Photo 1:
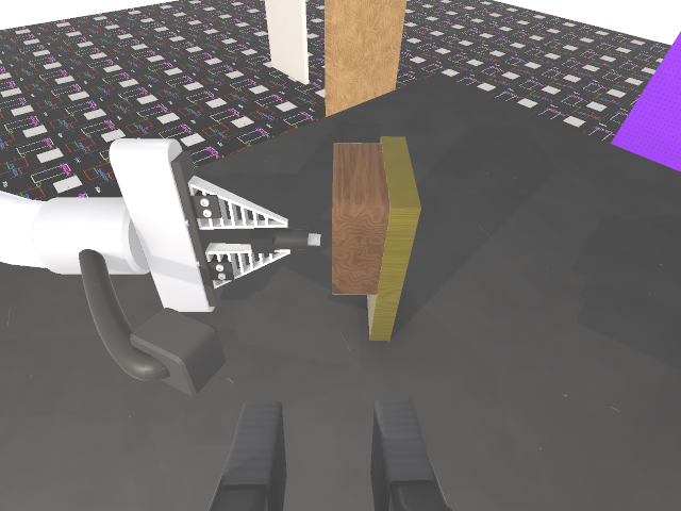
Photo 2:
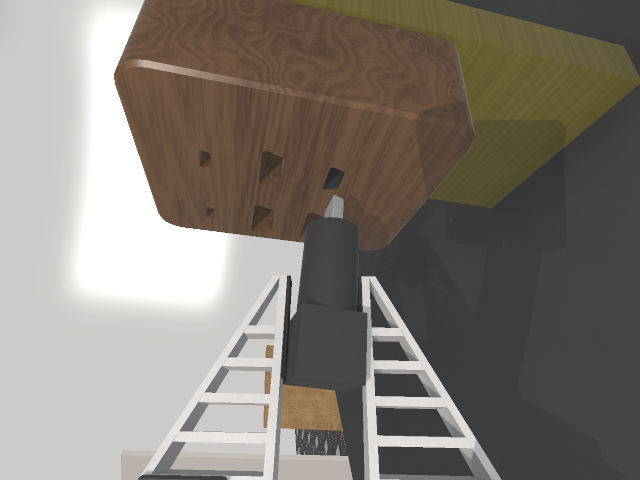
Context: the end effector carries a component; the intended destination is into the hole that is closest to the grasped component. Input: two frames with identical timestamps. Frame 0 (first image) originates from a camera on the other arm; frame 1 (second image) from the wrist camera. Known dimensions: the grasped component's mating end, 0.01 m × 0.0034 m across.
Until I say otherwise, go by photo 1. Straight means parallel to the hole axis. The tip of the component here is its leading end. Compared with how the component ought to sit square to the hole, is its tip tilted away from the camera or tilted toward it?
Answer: Away from the camera
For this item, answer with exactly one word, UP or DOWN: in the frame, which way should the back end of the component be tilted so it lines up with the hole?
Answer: DOWN
